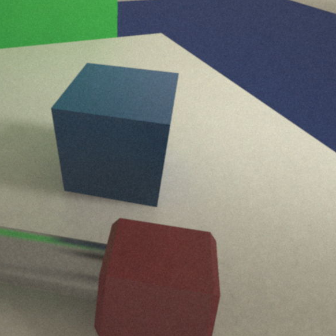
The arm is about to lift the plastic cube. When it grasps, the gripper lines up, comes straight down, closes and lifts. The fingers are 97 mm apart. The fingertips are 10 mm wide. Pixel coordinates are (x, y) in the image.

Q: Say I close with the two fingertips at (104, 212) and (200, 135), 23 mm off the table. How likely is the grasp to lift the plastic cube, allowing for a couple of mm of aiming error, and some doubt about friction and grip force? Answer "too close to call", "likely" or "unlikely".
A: unlikely
